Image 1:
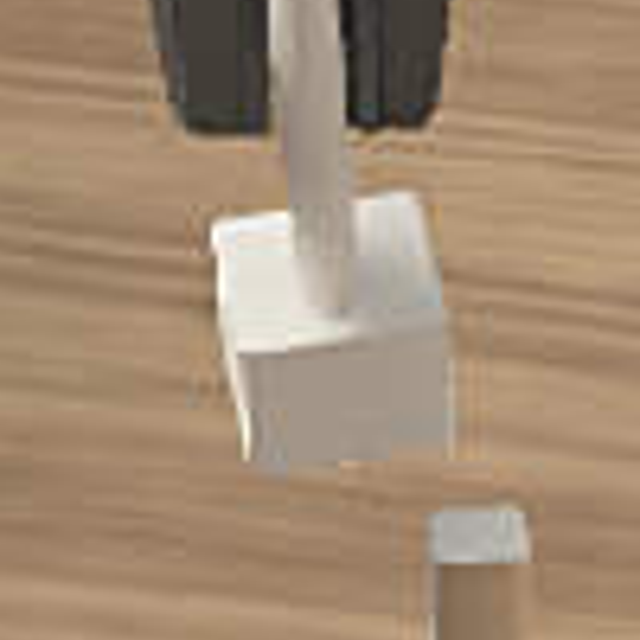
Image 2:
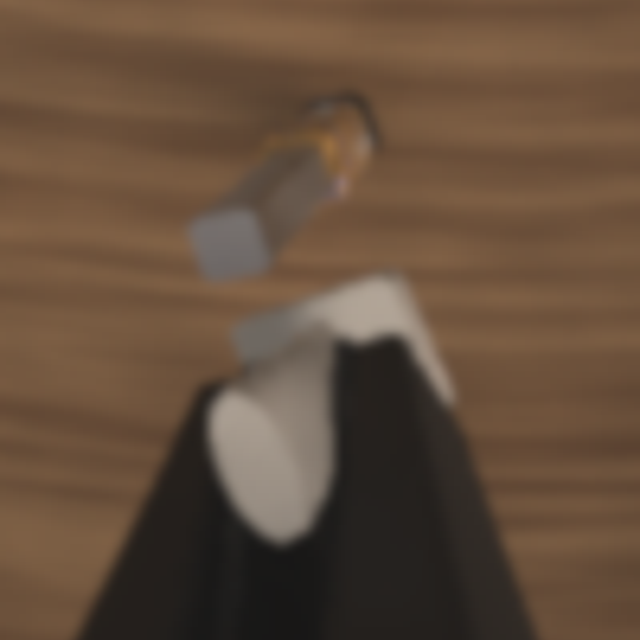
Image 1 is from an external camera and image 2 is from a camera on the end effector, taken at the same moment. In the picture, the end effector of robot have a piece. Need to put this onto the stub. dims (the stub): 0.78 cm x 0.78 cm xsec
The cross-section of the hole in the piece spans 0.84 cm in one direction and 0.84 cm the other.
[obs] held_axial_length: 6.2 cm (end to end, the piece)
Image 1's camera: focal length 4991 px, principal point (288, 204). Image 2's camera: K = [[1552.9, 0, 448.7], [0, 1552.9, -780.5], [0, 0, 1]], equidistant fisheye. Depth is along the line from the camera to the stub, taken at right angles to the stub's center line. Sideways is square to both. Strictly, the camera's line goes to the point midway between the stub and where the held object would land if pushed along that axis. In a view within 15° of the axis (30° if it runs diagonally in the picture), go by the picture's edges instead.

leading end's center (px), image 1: (339, 395)
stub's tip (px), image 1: (478, 534)
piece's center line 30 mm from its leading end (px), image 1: (312, 109)
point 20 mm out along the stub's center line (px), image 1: (479, 320)
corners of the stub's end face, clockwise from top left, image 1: (425, 510), (521, 506), (531, 559), (434, 563)
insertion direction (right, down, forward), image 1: [0.02, 0.87, 0.49]
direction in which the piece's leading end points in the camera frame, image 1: [0.08, 0.77, 0.63]
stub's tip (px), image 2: (229, 246)
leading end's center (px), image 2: (352, 360)
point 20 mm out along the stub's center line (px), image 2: (187, 288)
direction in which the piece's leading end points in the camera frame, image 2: [0.05, 0.56, 0.82]
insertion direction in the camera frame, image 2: [0.07, 0.41, 0.91]
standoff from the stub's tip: 4 mm
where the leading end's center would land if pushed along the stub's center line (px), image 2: (357, 350)
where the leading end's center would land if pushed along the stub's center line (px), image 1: (340, 438)
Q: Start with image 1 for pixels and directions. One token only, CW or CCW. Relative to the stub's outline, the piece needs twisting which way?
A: CW
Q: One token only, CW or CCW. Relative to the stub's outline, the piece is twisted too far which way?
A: CCW
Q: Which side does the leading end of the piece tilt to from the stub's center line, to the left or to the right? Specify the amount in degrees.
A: right, 3.4°
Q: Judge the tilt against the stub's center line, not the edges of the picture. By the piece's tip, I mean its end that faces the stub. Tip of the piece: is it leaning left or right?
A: Right.
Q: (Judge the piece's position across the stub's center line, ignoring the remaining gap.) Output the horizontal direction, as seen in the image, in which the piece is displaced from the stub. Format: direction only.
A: left
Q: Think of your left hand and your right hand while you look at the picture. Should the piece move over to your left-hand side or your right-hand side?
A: It should move over to the right-hand side.
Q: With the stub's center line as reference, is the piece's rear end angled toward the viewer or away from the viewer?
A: toward
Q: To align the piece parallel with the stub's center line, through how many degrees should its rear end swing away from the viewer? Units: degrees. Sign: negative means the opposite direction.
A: 9.5
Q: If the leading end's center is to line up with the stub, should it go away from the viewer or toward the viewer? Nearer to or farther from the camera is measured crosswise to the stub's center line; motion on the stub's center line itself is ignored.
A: toward
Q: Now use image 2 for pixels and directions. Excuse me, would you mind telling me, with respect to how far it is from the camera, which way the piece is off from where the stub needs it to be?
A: Too far from the camera
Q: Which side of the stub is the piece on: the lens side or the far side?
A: the far side
